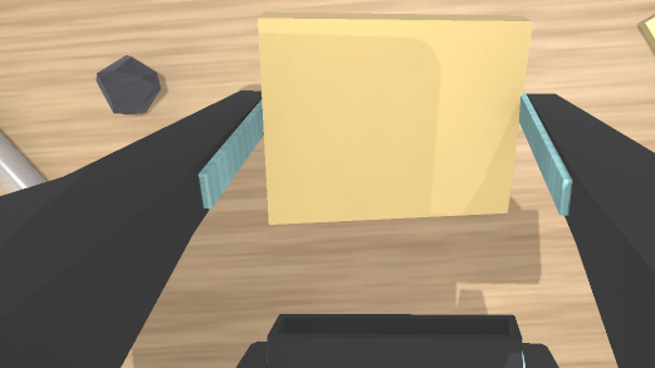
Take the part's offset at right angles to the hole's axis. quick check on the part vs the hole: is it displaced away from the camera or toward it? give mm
toward the camera, 2 mm
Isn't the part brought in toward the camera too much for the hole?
Yes
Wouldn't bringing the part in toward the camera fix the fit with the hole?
No
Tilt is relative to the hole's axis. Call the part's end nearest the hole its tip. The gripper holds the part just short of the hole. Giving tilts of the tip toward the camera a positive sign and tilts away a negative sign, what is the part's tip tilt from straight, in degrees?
-18°
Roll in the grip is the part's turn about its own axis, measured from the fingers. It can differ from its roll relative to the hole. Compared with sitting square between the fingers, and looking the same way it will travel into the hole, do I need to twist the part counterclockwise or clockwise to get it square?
clockwise
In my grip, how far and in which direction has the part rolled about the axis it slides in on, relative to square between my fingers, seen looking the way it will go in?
10° counterclockwise
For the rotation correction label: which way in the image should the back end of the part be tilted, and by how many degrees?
Left, 3°
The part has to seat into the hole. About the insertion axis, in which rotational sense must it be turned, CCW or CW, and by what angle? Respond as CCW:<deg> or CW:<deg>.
CW:10
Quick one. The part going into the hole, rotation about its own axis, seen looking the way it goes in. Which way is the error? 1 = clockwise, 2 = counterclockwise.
2
